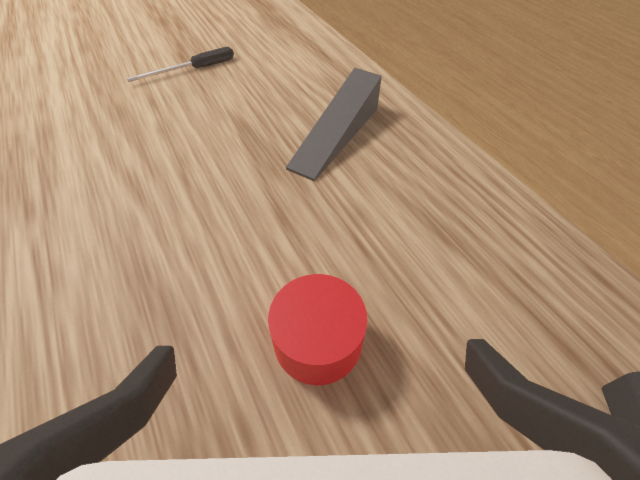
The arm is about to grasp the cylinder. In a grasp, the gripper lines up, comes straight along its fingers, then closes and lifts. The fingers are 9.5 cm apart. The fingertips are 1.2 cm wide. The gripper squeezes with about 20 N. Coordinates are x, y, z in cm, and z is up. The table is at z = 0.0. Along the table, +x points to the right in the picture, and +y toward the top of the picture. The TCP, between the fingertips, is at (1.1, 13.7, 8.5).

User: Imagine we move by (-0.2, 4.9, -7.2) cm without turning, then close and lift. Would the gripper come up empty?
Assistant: No

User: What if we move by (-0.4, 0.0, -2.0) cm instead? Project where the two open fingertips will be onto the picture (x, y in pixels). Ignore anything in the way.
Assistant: (181, 381) and (438, 376)

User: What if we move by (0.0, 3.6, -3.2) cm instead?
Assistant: (215, 309) and (425, 305)
